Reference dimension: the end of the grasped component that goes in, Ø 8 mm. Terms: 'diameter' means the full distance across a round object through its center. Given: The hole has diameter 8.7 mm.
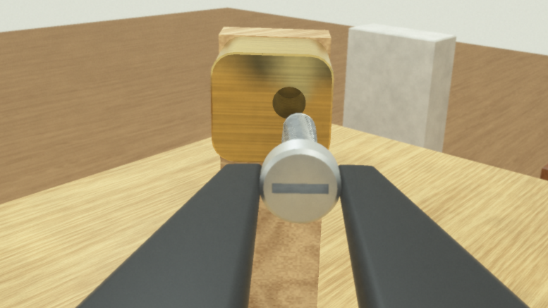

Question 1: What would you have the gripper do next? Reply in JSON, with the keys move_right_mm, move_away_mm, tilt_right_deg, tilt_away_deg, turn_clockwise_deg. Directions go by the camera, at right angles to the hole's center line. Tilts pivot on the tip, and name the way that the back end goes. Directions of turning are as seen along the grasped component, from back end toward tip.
{"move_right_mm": -2.4, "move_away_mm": -1.5, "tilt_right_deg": 0, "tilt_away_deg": 0, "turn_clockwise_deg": 0}
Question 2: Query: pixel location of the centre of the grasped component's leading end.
(299, 128)
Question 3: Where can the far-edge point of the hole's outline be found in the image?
(289, 118)
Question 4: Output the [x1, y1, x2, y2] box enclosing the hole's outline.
[272, 86, 305, 118]
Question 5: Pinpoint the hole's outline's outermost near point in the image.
(288, 86)
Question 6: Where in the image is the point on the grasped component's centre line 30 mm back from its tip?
(300, 177)
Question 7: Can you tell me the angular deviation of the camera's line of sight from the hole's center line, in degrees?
16°
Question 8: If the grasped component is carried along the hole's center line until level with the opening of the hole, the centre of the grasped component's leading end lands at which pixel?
(298, 108)
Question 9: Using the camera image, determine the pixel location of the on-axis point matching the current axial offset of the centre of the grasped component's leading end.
(288, 122)
